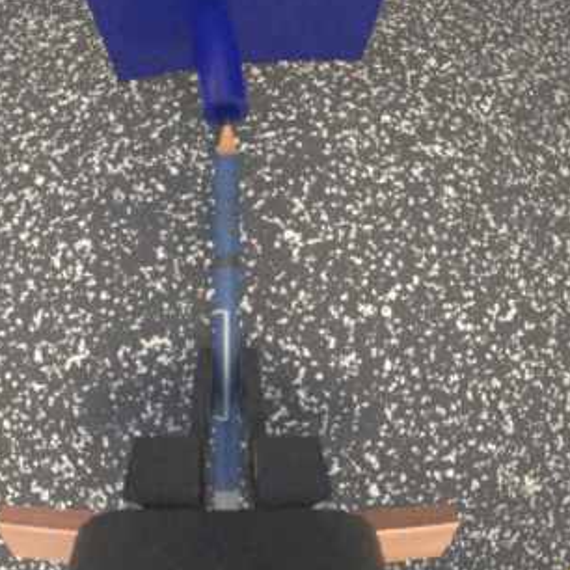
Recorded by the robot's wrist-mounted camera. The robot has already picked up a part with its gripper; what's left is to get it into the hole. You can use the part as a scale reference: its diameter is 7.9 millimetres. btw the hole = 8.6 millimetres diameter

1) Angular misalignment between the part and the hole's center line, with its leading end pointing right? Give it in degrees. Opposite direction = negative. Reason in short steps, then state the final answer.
Leading end at (227, 117)
50 mm back along its center line: (227, 266)
If it were straight, that would be at (249, 259)
The difference has a component of 23.3 px left
At about 3.41 px/mm, that's 23.3 / 3.41 = 6.8 mm
Its tail end leans asin(6.8 / 50) = 8° that way, so its leading end points right
So: +8
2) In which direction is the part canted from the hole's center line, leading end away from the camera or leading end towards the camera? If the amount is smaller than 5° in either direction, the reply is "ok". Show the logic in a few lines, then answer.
If it were straight, the part would be seen about 54° from end-on
It's seen about 63° from end-on
Its tail end leans 63 - 54 = 9° away from the camera, so its leading end points towards the camera
So: towards
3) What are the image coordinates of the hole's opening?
(226, 112)
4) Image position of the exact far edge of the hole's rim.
(227, 119)
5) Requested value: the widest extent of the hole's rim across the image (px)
27 px
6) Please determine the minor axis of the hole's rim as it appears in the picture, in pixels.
15 px
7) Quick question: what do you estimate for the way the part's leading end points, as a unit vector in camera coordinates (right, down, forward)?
[0.00, -0.99, -0.12]
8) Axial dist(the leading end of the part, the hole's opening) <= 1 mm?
yes
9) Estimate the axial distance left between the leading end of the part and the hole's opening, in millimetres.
0.2 mm
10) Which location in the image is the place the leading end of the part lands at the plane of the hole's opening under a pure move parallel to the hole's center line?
(227, 117)
